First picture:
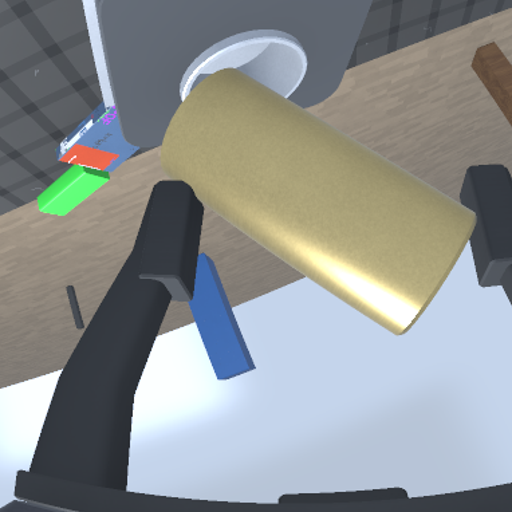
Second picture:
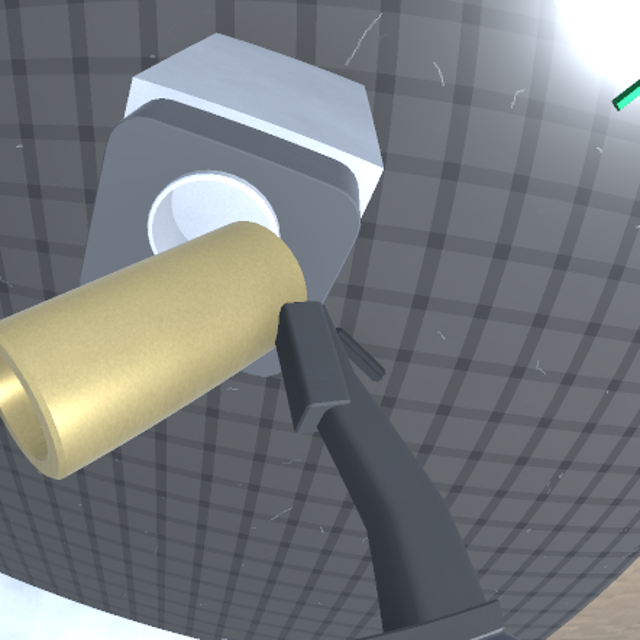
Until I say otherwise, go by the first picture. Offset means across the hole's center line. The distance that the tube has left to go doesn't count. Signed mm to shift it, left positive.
-14 mm
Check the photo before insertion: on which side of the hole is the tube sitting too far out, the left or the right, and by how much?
The left, 14 mm
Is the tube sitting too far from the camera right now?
No
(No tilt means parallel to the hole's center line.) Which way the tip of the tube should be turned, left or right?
It should be turned to the right.
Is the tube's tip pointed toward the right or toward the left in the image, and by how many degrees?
Toward the left, 31°
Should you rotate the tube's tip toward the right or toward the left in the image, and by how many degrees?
Toward the right, 31°
